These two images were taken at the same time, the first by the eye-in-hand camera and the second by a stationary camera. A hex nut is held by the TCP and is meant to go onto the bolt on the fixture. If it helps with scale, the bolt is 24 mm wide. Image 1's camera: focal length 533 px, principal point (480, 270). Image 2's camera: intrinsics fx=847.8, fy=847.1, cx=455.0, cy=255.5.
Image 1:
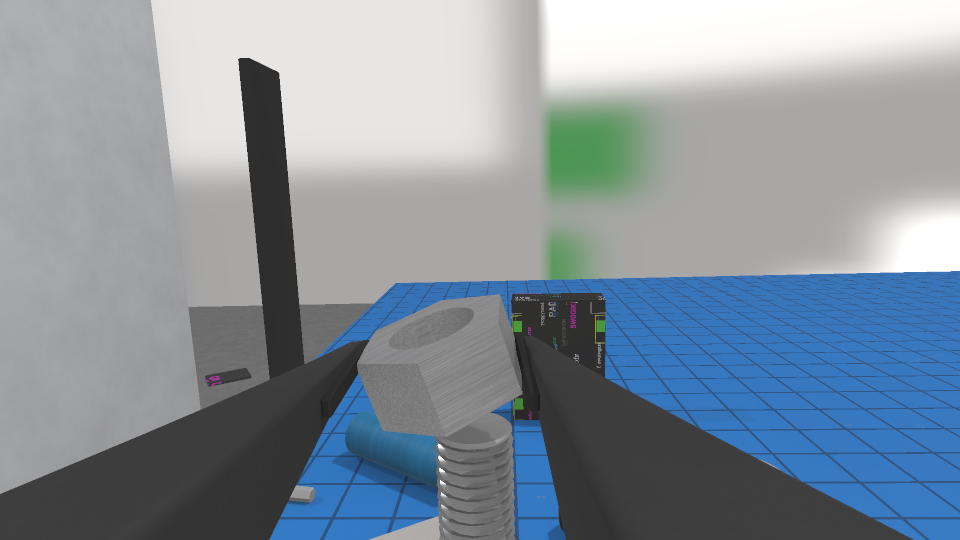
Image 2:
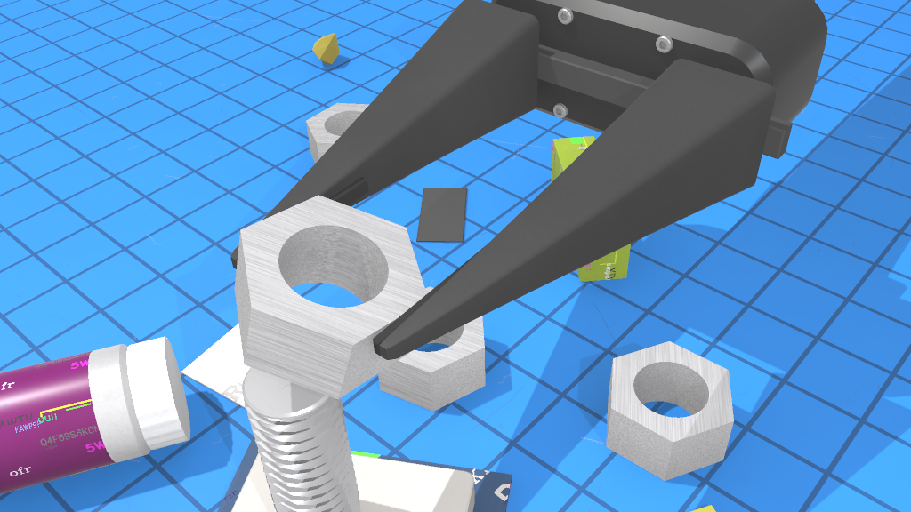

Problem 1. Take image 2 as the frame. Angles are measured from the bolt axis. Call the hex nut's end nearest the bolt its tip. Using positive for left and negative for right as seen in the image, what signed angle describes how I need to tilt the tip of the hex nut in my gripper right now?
-14°
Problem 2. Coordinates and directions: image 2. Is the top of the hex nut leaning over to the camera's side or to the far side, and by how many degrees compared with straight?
To the camera's side, 11 degrees.
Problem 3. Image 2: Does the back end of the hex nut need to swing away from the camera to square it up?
Yes
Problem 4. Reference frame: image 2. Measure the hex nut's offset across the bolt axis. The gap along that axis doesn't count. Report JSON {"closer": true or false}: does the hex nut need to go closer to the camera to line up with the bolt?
{"closer": true}
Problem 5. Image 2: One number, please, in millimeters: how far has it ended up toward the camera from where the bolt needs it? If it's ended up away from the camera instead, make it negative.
-1.8 mm
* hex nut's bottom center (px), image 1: (455, 392)
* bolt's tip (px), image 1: (473, 426)
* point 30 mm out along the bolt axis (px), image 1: (470, 330)
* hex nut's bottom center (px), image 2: (321, 321)
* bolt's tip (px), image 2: (289, 379)
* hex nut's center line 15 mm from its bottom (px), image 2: (330, 280)
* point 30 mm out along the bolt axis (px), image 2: (268, 288)
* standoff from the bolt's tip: 14.9 mm
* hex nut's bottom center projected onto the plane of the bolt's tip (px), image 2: (329, 364)
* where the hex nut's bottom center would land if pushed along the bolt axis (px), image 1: (457, 442)
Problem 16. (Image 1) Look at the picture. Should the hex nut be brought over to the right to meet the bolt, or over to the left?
right
